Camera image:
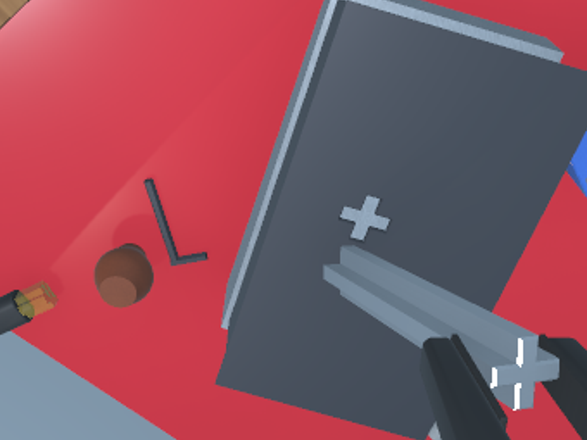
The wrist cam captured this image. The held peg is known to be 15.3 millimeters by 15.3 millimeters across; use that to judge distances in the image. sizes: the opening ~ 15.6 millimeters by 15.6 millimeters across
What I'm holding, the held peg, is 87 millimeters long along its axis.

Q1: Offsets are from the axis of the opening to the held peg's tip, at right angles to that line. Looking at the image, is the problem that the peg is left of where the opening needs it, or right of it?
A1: It's left of it.

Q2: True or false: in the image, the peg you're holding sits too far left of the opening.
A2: True

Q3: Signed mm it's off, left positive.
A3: 9.5 mm

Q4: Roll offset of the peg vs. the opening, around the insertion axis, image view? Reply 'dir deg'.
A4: ccw 16

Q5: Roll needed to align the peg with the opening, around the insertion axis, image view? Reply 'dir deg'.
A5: cw 16

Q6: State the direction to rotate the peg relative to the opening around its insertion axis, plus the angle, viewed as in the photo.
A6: clockwise, 16°

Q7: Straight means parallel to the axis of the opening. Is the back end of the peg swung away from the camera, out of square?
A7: No

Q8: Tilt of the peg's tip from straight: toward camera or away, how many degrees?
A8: Away, 7°

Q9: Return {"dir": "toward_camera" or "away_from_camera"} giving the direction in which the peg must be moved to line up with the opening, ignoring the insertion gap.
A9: {"dir": "toward_camera"}

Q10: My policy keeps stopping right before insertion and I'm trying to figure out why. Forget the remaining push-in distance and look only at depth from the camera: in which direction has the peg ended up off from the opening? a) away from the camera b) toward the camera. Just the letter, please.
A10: a

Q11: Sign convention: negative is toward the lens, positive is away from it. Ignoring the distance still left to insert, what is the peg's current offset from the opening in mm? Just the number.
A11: 10.5

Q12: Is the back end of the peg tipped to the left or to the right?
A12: right

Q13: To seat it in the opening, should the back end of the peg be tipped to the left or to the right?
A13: left
